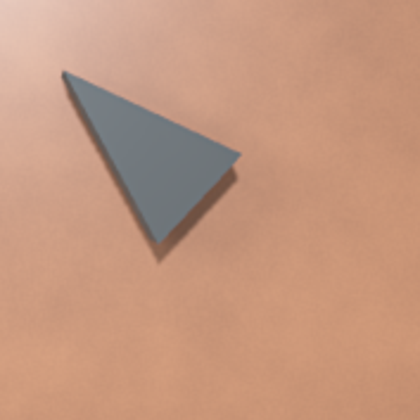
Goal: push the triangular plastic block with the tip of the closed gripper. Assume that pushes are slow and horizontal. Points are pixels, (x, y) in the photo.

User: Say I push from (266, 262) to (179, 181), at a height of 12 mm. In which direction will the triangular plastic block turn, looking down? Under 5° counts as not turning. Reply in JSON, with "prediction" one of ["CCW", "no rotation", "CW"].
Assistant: {"prediction": "no rotation"}
